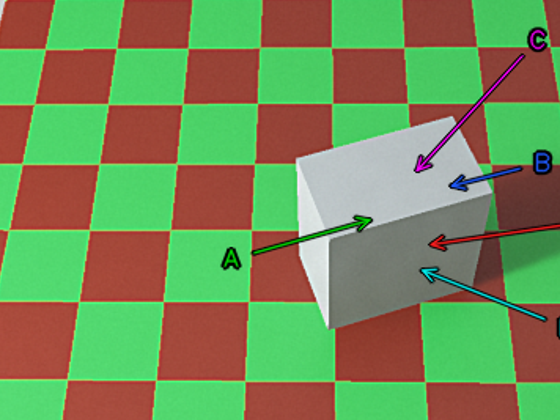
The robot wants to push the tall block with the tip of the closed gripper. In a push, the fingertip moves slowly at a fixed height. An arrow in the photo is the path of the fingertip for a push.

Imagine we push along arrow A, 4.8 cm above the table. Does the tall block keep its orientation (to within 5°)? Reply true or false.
false
